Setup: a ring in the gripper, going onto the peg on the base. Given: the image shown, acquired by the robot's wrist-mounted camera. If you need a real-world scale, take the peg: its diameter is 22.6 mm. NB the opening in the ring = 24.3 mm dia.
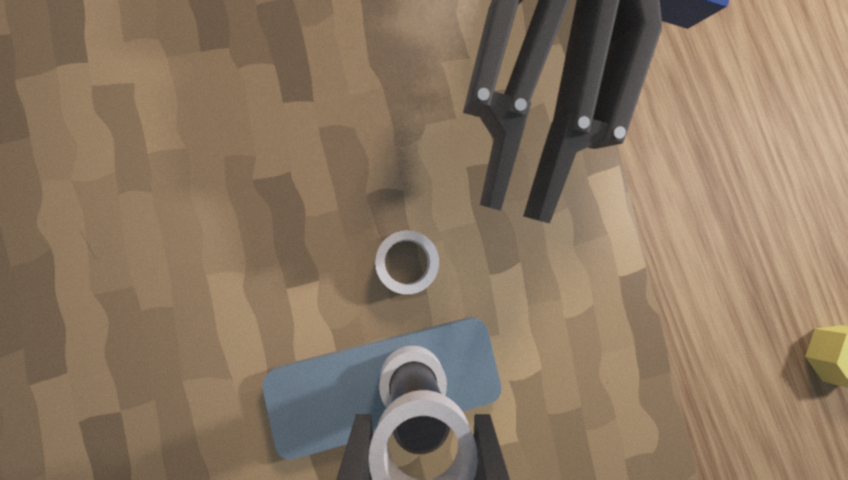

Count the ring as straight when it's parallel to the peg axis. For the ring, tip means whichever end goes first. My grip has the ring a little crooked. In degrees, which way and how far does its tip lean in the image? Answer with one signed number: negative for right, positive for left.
-4°
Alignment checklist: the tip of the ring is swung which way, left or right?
right
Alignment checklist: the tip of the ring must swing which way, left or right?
left
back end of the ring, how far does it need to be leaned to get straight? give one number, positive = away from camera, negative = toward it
+7°
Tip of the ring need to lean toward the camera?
Yes
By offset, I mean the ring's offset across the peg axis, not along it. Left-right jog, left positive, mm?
-1 mm
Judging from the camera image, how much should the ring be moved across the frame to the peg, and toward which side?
1 mm toward the right
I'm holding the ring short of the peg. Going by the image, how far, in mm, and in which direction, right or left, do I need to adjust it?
1 mm, right
